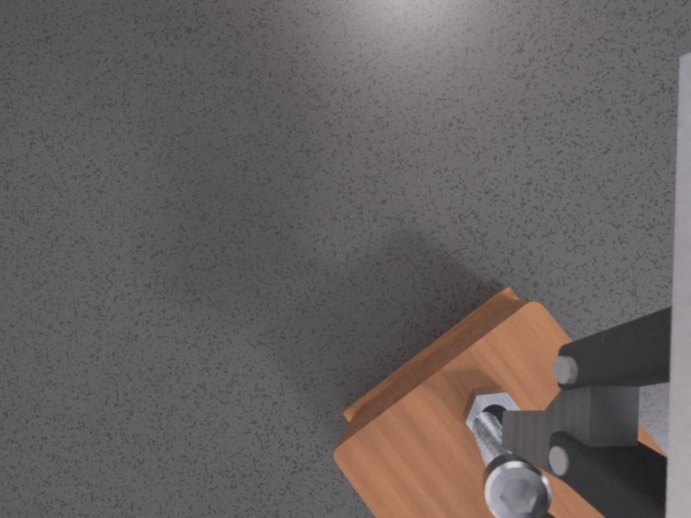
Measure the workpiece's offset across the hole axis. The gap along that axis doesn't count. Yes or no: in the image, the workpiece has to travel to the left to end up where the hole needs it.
No
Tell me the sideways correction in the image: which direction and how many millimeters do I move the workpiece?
Right, 4 mm
